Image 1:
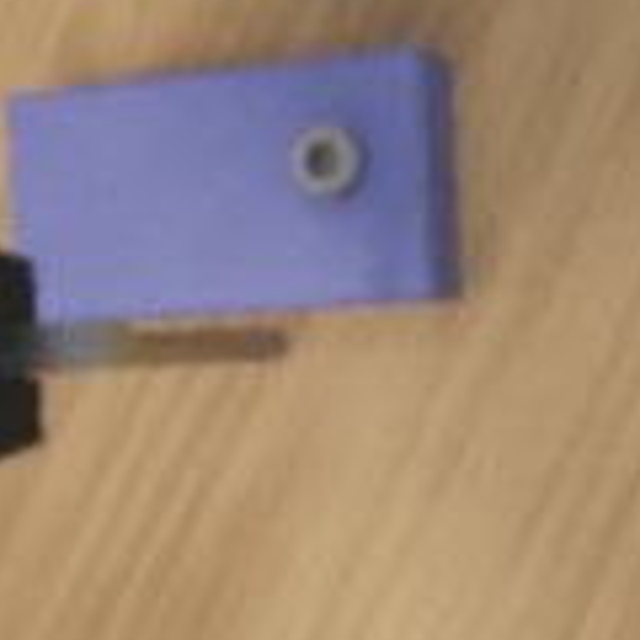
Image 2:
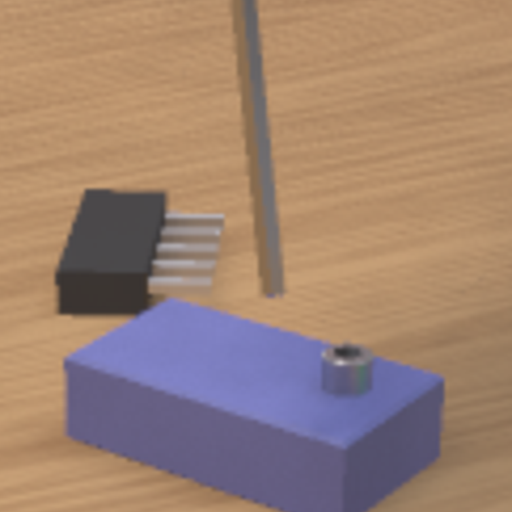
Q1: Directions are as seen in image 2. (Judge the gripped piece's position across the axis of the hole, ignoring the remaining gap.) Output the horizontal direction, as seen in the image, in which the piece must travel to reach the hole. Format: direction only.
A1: right
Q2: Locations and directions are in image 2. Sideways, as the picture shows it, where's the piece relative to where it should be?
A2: Too far left
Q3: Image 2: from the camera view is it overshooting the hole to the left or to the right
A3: to the left
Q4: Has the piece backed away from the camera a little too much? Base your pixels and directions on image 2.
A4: No
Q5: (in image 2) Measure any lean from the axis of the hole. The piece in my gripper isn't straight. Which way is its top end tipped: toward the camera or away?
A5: Away from the camera.
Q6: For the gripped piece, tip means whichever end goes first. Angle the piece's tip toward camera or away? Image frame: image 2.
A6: away
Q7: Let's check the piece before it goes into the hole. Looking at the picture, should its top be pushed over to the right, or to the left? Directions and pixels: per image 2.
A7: Right
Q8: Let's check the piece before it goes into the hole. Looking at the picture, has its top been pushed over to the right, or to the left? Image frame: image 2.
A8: Left
